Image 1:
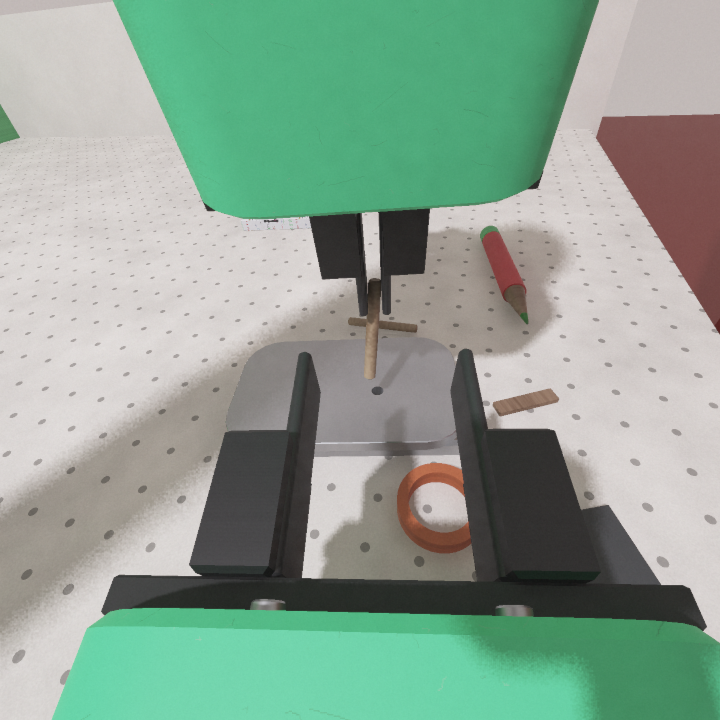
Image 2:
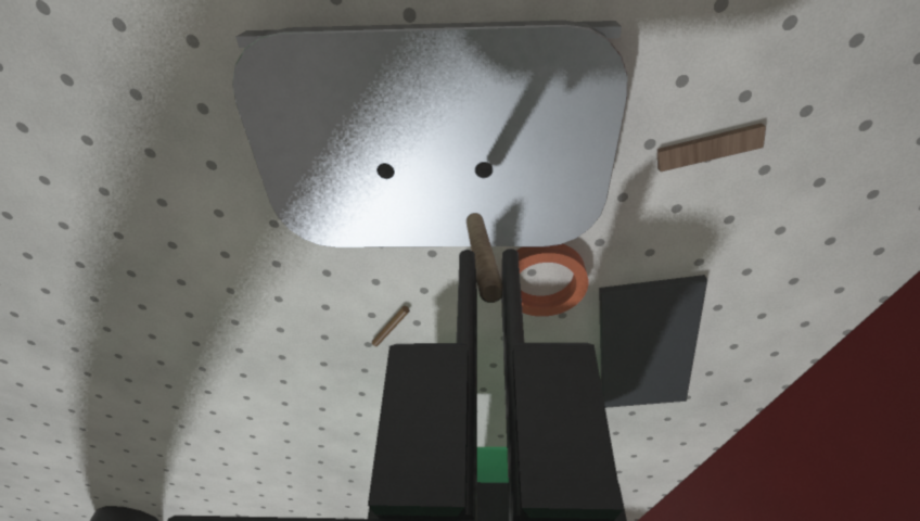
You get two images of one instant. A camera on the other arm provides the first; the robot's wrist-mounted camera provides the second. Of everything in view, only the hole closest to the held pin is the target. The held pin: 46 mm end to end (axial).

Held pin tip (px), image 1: (369, 377)
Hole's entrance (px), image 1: (377, 390)
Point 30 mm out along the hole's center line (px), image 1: (374, 345)
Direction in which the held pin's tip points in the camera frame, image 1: [-0.04, 0.88, 0.48]
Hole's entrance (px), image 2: (483, 170)
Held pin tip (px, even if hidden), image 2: (474, 220)
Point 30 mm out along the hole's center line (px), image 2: (484, 221)
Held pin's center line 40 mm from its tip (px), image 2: (488, 280)
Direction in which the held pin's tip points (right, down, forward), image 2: [-0.05, -0.42, 0.91]
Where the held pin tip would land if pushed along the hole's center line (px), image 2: (475, 191)
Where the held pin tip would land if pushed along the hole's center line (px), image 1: (371, 402)
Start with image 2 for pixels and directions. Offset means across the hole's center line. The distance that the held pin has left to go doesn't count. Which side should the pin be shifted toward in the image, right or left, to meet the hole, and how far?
Right, 3 mm
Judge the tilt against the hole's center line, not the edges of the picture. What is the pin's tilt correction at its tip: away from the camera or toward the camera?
The tip needs 14.0° toward the camera.
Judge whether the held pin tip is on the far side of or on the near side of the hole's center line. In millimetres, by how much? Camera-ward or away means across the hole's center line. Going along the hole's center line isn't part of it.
Far side, 8 mm
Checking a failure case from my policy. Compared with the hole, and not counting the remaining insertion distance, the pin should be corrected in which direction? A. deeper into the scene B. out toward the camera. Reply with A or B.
B
